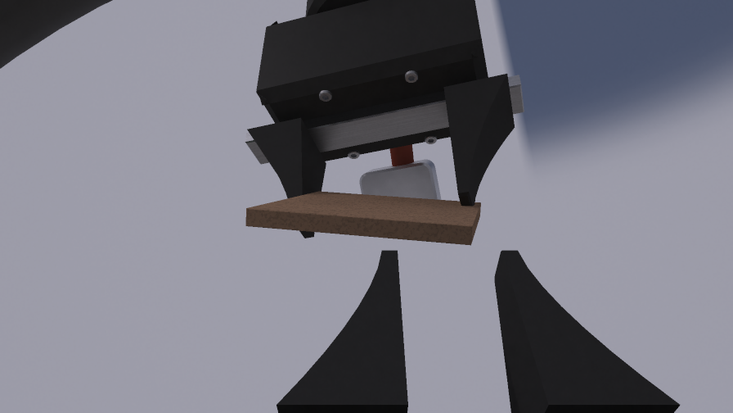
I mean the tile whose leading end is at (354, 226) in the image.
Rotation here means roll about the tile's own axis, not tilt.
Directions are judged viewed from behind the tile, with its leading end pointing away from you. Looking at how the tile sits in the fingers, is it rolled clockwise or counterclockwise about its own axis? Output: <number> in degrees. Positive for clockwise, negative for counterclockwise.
-14

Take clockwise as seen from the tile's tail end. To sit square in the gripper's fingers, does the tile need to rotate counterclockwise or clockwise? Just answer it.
Clockwise
